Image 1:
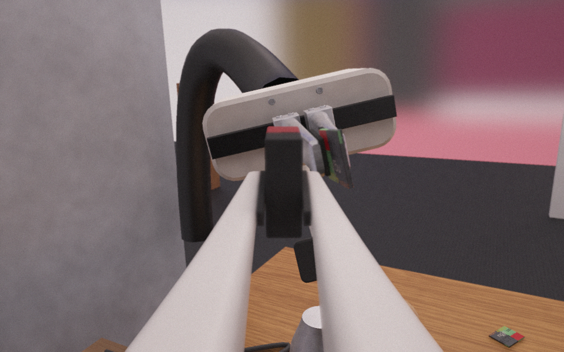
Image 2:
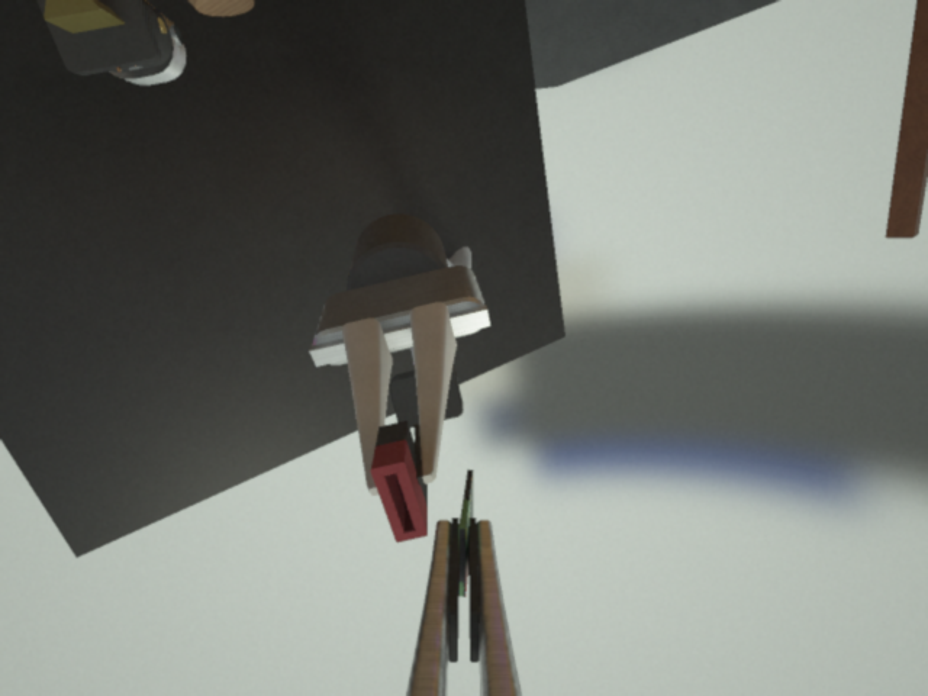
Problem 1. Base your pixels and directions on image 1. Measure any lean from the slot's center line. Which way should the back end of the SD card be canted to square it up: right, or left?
It should be canted right.
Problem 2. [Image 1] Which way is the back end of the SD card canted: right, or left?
It's canted left.
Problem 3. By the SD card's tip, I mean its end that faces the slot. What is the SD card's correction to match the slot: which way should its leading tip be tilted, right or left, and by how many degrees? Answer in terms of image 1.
Left, 7 degrees
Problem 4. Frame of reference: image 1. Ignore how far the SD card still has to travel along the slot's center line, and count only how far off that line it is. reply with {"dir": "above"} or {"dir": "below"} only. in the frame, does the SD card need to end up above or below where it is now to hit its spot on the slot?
{"dir": "below"}
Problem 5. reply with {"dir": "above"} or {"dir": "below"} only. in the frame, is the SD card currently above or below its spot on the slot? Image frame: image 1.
{"dir": "above"}
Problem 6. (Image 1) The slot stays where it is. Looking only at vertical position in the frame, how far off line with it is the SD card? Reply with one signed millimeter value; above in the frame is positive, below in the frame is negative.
+3.5 mm
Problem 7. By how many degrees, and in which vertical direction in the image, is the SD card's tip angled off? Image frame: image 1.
8° up
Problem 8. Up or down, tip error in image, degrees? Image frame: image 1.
Up 8°
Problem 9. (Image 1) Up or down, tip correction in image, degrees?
Down 8°
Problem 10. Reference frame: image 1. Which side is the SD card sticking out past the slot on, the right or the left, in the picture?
right
